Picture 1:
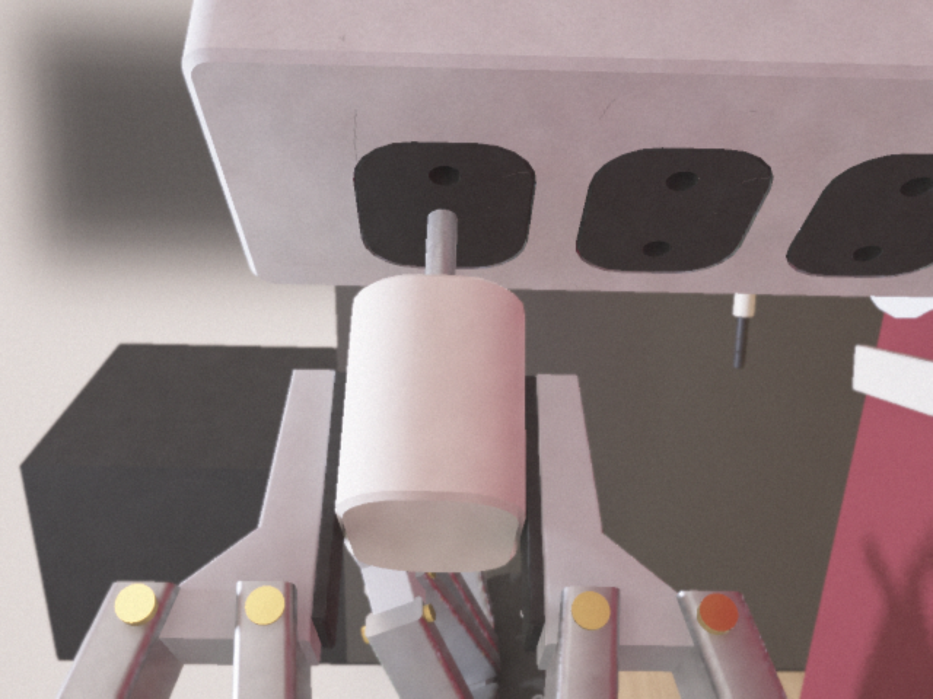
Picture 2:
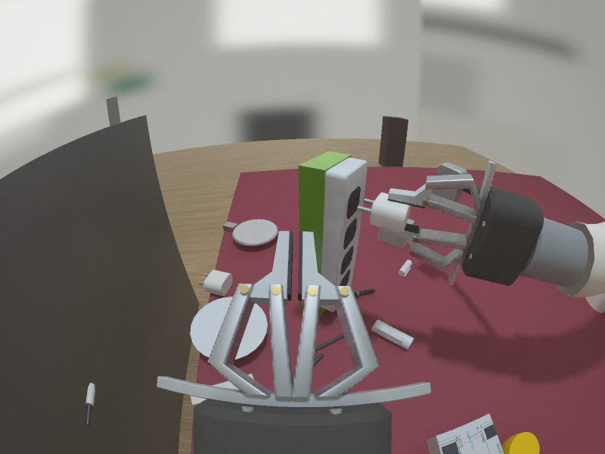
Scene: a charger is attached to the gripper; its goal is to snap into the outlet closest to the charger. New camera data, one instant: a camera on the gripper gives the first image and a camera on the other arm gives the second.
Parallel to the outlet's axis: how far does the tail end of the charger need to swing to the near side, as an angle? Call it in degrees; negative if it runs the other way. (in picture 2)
0
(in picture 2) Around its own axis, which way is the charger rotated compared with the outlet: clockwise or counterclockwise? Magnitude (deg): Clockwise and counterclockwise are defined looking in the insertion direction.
0°
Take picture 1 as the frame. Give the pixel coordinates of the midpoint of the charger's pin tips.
[442, 250]
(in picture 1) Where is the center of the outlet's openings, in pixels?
[444, 212]
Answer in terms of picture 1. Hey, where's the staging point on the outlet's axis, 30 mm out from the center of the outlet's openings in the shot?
[440, 381]
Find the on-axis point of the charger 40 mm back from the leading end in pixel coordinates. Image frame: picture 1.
[432, 494]
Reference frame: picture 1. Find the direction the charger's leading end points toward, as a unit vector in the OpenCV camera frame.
[0.02, -0.89, 0.45]
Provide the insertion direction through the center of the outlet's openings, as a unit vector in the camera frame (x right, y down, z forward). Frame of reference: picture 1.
[0.01, -0.89, 0.45]
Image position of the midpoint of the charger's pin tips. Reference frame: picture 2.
[360, 204]
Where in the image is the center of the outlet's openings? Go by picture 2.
[354, 202]
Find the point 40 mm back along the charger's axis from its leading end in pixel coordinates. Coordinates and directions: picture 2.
[400, 214]
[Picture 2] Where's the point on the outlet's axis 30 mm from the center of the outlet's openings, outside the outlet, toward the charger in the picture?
[383, 210]
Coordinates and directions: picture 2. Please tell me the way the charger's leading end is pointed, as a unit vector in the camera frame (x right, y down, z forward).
[-0.85, -0.26, 0.45]
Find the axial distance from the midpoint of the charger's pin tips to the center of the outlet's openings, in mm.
7.2 mm
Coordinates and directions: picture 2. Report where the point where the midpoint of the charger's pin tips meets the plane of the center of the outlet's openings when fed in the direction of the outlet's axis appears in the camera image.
[354, 202]
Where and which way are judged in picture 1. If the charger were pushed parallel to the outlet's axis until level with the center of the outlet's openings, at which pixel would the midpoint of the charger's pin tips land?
[443, 212]
